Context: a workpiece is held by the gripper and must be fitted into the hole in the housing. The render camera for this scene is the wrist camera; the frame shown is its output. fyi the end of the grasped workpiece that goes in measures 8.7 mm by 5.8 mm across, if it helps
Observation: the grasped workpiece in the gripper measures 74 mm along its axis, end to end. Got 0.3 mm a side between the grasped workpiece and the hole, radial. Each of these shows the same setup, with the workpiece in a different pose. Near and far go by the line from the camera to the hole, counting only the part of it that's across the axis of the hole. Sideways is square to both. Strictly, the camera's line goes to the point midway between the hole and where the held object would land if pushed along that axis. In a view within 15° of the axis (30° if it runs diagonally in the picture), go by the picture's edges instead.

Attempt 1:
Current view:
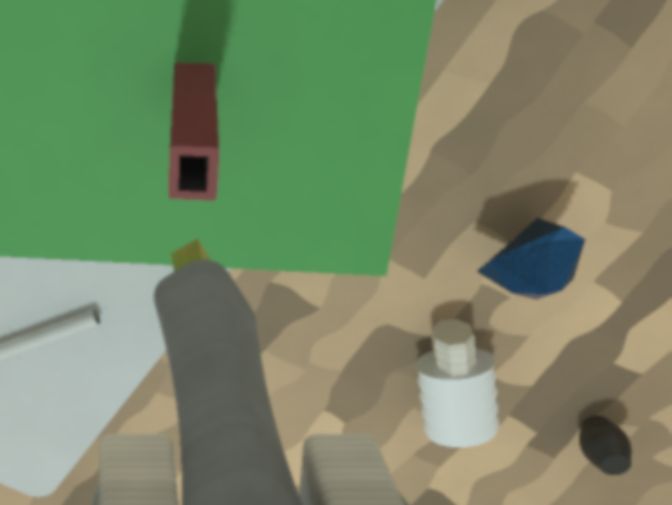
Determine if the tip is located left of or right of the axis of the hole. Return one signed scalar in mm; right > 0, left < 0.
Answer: +0.4
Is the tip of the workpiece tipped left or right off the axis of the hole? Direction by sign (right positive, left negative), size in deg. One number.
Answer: -6
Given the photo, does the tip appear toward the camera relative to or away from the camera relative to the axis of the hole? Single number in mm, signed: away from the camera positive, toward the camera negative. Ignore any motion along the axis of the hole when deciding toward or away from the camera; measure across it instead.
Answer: +2.7
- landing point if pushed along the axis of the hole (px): [195, 184]
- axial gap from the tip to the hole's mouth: 27.0 mm

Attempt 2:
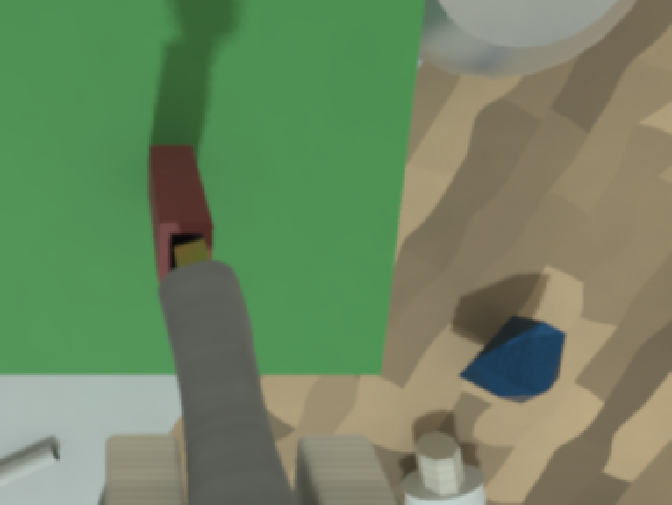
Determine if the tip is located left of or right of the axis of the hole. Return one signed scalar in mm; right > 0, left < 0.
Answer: +1.6
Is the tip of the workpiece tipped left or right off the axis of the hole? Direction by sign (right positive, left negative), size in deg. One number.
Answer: 0
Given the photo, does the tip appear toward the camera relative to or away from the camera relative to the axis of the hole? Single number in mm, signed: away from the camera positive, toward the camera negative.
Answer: -1.0
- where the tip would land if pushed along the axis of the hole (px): [192, 248]
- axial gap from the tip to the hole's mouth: 5.6 mm

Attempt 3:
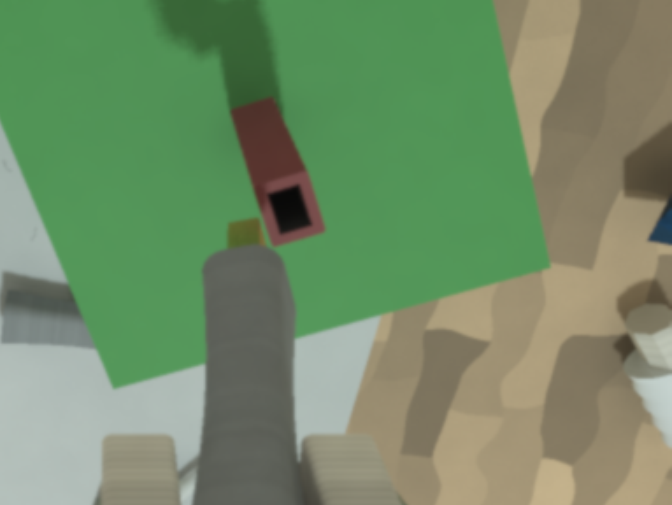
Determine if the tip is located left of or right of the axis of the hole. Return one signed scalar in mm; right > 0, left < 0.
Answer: -8.9
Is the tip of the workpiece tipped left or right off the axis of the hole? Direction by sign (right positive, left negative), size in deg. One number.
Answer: +8
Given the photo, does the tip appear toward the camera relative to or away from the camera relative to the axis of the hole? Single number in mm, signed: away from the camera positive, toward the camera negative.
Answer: +1.8
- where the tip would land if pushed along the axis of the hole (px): [246, 231]
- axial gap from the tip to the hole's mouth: 2.8 mm

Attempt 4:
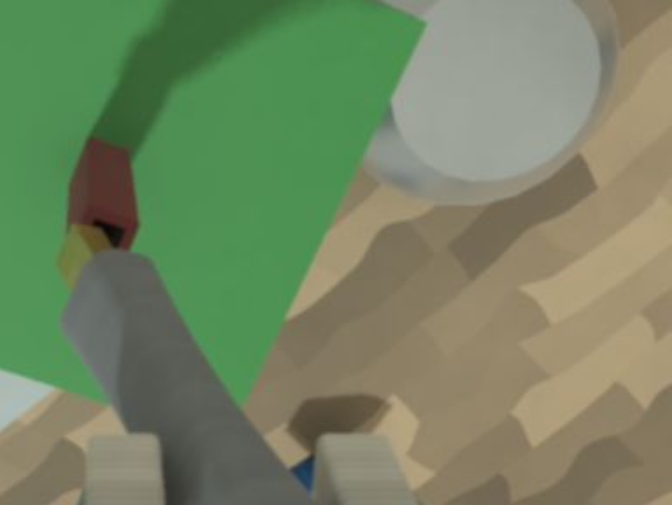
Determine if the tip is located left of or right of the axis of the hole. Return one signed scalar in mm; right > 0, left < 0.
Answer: -4.6
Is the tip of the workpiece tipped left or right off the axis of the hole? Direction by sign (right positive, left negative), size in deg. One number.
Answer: -19
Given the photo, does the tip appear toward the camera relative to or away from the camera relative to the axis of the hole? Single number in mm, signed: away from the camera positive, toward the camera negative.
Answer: -1.2
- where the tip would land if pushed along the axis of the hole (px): [77, 239]
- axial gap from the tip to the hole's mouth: 2.4 mm

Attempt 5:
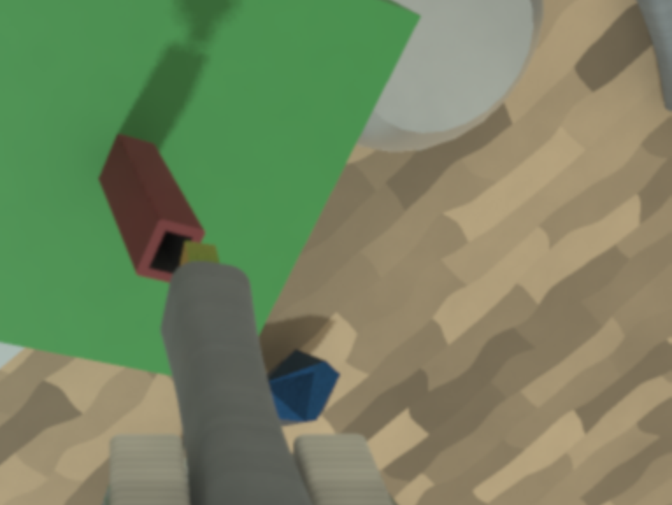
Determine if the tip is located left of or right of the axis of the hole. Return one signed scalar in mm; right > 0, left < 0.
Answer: +3.6
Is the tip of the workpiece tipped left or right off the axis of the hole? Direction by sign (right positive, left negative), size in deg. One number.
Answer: +8
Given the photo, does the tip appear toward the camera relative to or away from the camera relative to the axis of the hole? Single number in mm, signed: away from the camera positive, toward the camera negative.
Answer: -3.5
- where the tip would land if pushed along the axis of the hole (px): [179, 231]
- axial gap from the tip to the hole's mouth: 11.2 mm

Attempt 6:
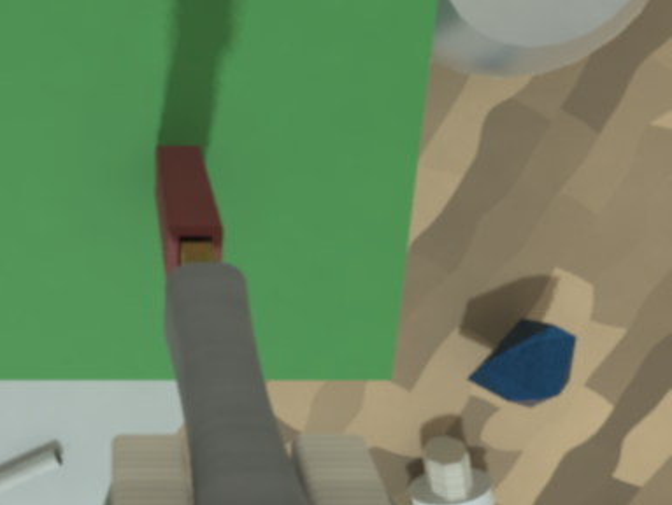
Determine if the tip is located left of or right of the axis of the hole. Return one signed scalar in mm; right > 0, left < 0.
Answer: 0.0
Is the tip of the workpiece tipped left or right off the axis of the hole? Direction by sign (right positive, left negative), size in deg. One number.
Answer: 0
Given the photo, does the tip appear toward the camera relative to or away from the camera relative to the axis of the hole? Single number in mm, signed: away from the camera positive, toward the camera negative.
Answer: 0.0
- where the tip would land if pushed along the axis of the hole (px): [194, 257]
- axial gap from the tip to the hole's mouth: 1.7 mm

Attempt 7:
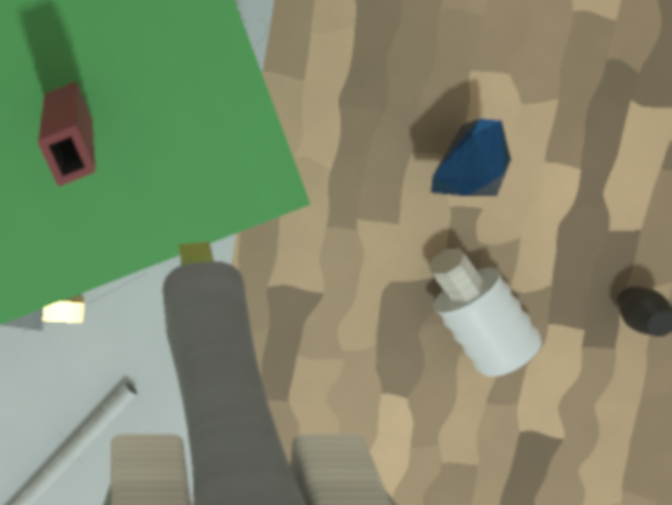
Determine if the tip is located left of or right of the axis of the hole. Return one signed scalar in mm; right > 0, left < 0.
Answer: +24.7
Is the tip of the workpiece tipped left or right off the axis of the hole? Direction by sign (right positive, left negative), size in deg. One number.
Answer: +2
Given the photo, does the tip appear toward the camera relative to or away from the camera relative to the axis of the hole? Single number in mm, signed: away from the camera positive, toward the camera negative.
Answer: +4.1
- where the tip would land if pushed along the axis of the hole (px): [165, 159]
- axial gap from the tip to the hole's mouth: 56.3 mm

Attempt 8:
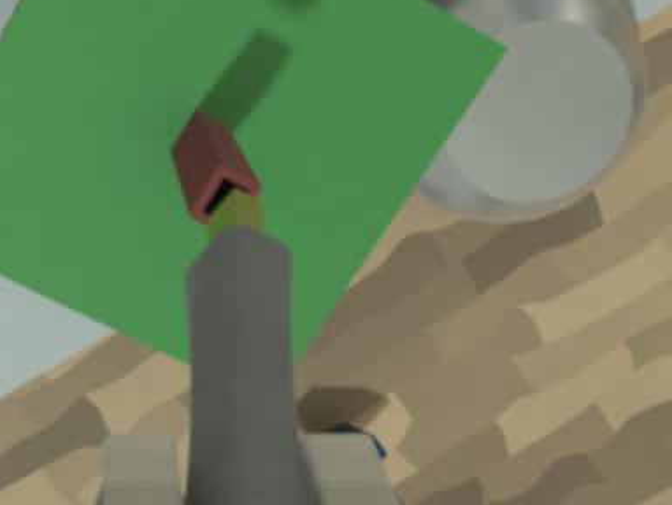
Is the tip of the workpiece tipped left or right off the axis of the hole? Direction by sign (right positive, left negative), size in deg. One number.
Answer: +13
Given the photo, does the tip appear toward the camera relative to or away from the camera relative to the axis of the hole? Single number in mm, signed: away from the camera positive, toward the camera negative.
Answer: -8.0
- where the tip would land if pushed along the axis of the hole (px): [216, 167]
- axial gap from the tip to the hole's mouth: 23.0 mm
